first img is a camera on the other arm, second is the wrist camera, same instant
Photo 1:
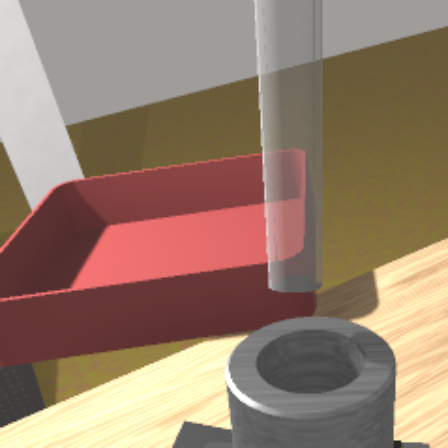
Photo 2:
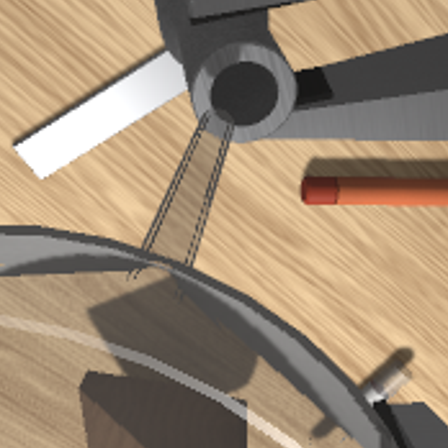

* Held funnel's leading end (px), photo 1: x=296, y=286
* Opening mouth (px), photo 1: x=311, y=359
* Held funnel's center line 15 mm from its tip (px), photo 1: x=292, y=138
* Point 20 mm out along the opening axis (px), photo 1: x=304, y=170
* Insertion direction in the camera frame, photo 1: [-0.02, 0.87, 0.49]
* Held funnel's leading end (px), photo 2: x=217, y=124
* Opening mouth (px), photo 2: x=244, y=94
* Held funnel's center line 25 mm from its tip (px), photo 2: x=187, y=202
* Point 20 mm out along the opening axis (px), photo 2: x=263, y=141
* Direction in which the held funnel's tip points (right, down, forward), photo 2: [0.21, -0.48, 0.85]
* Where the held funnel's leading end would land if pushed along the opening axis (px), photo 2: x=213, y=112
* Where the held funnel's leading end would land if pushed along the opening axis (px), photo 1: x=298, y=330
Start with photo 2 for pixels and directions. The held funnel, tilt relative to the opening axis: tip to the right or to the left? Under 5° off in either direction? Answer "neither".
Right
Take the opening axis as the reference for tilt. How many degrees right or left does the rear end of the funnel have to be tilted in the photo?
15° right.
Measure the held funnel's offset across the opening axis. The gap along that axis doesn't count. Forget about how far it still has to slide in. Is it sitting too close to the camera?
No
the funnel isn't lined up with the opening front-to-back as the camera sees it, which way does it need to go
forward, toward the camera
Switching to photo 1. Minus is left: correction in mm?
1 mm
